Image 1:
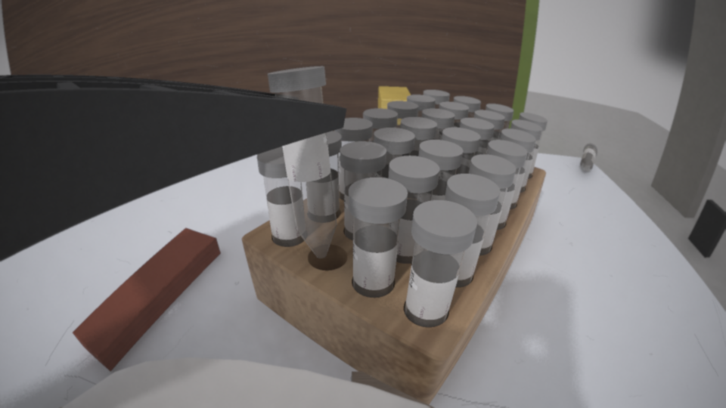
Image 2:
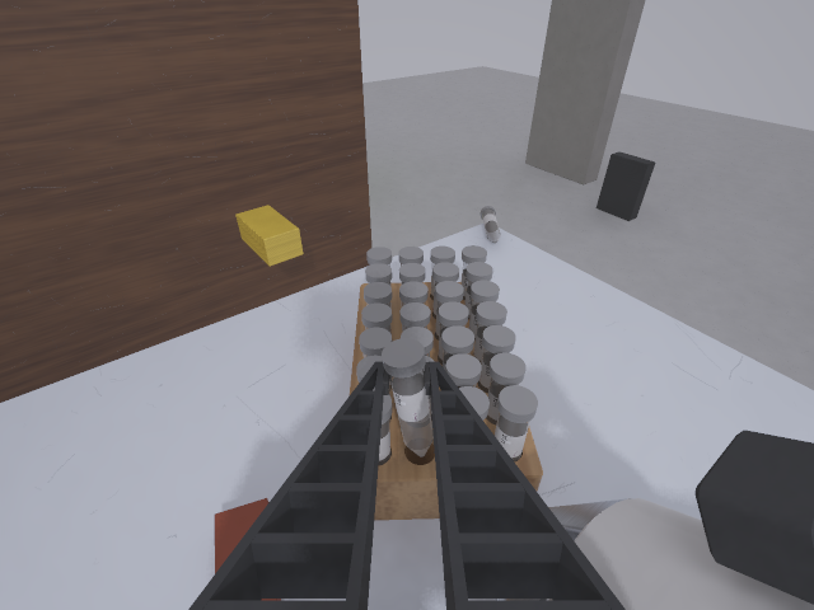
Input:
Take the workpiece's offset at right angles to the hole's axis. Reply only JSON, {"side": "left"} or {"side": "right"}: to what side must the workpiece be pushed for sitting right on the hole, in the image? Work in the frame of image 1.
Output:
{"side": "right"}

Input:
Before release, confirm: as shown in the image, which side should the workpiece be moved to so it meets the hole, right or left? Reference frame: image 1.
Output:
Right

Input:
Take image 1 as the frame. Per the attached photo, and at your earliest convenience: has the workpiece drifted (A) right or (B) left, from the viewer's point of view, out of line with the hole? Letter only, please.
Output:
B

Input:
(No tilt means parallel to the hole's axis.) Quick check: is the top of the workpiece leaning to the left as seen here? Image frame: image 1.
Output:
Yes.

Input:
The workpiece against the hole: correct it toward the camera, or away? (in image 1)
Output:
away

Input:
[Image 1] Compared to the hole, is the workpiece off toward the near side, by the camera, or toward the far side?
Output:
Toward the near side, 3.1 mm.

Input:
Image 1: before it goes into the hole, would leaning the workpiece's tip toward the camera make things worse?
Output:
yes

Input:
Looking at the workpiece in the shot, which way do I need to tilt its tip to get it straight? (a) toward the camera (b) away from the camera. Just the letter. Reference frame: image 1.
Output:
b

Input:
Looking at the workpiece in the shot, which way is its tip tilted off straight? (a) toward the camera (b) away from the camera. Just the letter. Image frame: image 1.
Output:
a
